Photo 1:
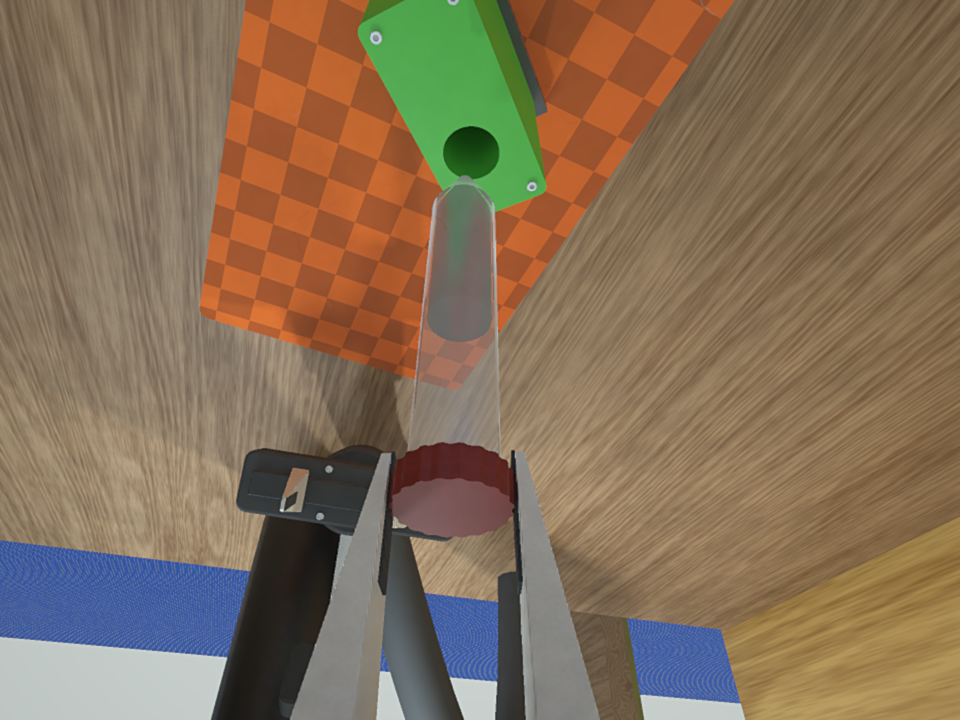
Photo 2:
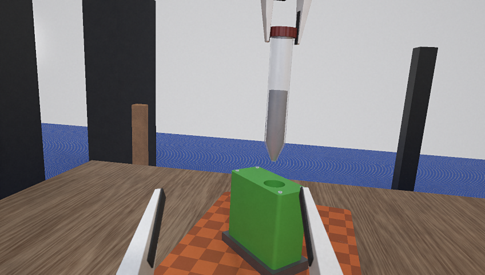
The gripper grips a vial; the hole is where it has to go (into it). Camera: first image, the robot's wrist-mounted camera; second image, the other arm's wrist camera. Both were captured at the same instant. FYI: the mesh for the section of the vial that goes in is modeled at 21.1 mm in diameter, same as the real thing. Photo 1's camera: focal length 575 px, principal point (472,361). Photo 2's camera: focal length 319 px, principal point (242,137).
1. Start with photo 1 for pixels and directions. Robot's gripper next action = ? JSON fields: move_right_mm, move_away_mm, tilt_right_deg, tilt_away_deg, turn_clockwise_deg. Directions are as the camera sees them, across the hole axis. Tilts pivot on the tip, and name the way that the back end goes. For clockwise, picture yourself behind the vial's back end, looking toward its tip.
{"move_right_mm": 2.2, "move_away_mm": 1.7, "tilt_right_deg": 0, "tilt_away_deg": 0, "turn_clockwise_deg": 0}
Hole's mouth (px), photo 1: (471,153)
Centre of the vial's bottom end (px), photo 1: (464,182)
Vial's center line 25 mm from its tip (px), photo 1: (463,222)
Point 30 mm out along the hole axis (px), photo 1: (470,196)
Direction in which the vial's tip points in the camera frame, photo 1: [0.01, -0.75, 0.67]
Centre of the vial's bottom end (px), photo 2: (273,161)
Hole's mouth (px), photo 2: (274,183)
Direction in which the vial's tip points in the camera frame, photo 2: [-0.05, 0.98, 0.21]
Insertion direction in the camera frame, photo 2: [-0.05, 0.98, 0.20]
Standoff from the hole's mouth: 23.5 mm
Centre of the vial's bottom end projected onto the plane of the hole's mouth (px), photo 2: (271,183)
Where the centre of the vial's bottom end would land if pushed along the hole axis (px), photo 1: (465,149)
